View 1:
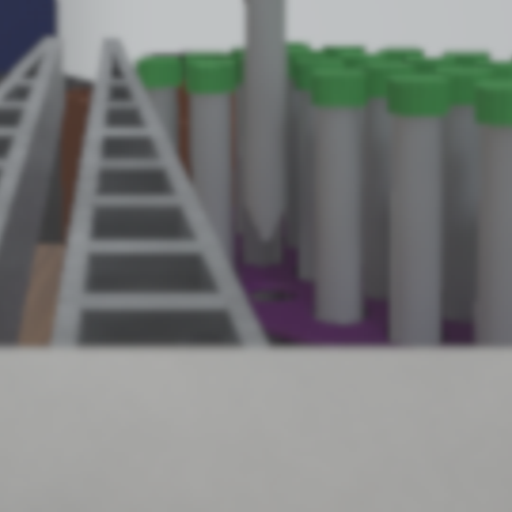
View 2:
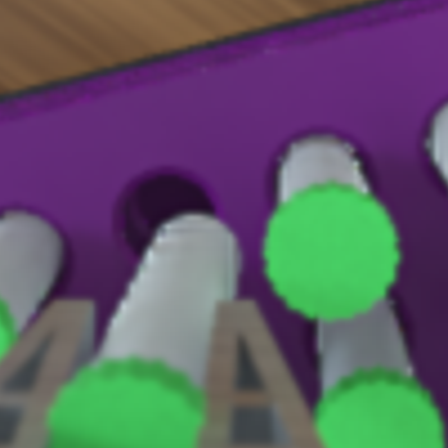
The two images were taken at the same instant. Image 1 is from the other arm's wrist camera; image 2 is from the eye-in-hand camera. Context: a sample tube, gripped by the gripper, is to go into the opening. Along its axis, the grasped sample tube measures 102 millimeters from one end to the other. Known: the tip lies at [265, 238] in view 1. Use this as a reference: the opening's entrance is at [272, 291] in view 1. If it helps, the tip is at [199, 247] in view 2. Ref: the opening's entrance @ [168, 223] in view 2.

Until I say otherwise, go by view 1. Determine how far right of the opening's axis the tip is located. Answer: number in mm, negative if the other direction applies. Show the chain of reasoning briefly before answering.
Tip at [265, 238], opening at [272, 291]
Gap along the axis ≈ 12.3 mm
Pushed straight in, it lands at [265, 285]
Its miss has a component of 6.6 px left
Scale that way ≈ 4.0 px/mm
Offset = 6.6 / 4.0 = 1.6 mm
Answer: -1.6
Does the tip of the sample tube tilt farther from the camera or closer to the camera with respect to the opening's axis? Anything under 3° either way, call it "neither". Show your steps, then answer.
If it were straight, the sample tube would be seen about 73° from end-on
It's seen about 73° from end-on
Its tail end leans 73 - 73 = 0°
Answer: neither
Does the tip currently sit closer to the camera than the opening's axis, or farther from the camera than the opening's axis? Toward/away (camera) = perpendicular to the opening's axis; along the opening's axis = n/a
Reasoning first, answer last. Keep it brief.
Tip at [265, 238], opening at [272, 291]
Gap along the axis ≈ 12.3 mm
Pushed straight in, it lands at [265, 285]
Its miss has a component of 5.8 px farther from the camera
Scale that way ≈ 1.37 px/mm
Offset = 5.8 / 1.37 = 4.2 mm
Answer: farther
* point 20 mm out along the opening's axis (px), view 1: [271, 213]
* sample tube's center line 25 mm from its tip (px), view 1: [265, 142]
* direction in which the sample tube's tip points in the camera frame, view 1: [0.02, 0.99, 0.12]
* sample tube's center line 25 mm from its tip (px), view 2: [187, 282]
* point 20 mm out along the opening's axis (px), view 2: [159, 247]
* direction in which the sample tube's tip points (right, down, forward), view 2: [0.00, -0.22, 0.98]
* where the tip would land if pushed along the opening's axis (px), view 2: [203, 232]
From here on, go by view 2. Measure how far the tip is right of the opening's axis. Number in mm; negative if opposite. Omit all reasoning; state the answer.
4.4
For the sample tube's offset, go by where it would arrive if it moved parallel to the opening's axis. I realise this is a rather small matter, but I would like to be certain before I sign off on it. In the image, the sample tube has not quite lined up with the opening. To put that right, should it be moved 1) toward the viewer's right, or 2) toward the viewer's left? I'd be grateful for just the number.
2
